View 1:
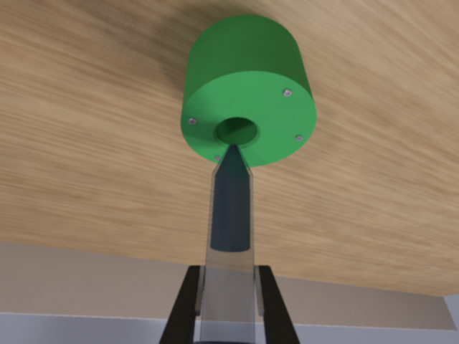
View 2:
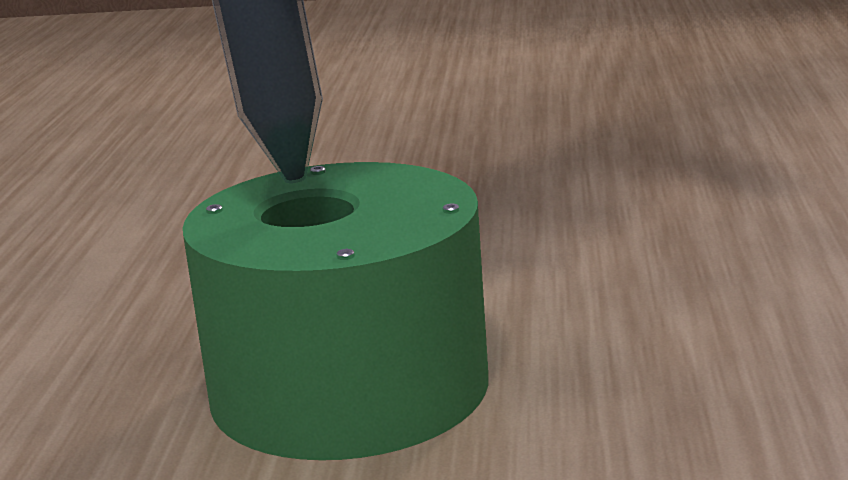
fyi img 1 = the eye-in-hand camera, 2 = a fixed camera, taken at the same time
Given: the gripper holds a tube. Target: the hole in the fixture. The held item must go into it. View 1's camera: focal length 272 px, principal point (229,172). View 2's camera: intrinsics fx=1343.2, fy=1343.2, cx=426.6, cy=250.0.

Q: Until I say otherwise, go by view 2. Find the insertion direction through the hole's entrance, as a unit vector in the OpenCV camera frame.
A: [0.07, 0.92, 0.39]
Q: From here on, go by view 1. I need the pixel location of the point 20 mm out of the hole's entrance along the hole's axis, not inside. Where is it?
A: (237,157)
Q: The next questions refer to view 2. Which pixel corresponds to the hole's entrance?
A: (306,207)
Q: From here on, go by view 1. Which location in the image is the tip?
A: (233,145)
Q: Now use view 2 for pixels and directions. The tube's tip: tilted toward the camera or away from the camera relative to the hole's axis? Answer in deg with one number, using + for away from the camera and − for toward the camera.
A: -1.4
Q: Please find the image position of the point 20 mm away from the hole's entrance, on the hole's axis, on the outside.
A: (299,146)
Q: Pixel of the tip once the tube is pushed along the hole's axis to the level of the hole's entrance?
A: (298,206)
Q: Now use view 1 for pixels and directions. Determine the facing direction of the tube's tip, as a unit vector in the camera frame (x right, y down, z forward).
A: [0.03, -0.87, 0.50]
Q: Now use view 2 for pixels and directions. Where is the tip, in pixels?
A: (295,179)
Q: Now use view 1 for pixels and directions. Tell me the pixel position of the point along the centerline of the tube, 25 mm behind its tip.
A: (232,178)
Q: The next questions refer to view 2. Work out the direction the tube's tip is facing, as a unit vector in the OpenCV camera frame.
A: [0.16, 0.92, 0.37]
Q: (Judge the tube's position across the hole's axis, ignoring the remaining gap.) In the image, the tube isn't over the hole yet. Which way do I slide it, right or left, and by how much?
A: Right, 2 mm
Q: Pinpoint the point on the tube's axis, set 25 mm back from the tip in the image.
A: (279,102)
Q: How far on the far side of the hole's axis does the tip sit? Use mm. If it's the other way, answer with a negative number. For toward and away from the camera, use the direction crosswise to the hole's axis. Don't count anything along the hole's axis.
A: +2
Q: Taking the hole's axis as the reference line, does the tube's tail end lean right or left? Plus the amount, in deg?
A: 5.0° left
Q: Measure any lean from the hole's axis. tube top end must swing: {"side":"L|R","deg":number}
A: {"side":"R","deg":5.0}
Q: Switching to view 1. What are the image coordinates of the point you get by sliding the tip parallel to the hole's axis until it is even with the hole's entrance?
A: (233,136)
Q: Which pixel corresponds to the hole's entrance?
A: (236,134)
